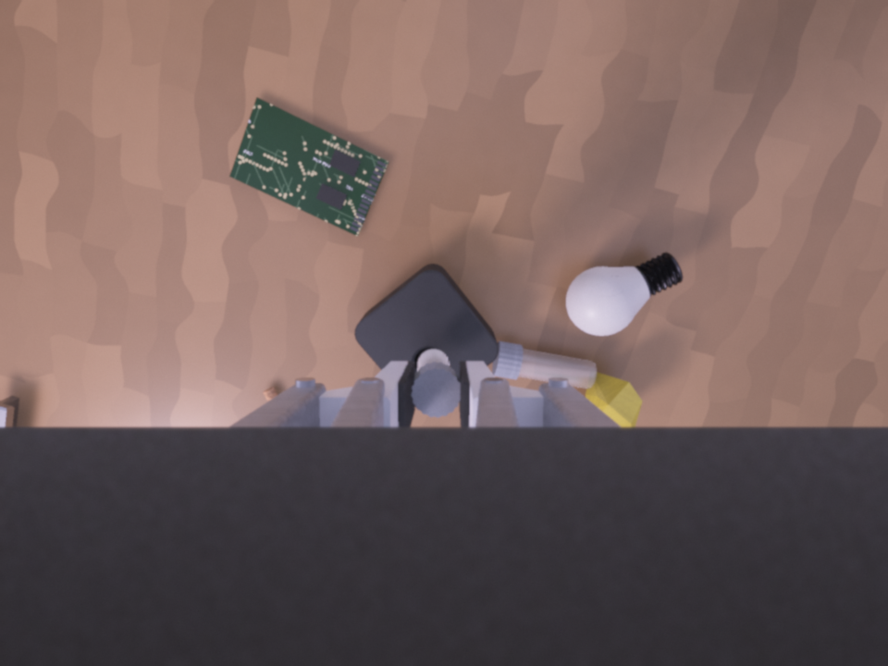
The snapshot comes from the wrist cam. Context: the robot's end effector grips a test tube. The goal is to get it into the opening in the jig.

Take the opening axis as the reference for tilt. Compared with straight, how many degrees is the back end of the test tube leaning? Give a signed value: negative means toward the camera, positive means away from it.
-7.7°

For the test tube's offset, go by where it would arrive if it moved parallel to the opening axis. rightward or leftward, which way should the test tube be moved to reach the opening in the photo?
leftward

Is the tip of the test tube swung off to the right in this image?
No.

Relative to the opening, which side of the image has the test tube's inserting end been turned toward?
Left

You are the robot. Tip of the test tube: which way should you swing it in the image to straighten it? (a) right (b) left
a

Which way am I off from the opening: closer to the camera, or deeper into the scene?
Closer to the camera.

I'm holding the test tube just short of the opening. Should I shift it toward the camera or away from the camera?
I should shift it away from the camera.
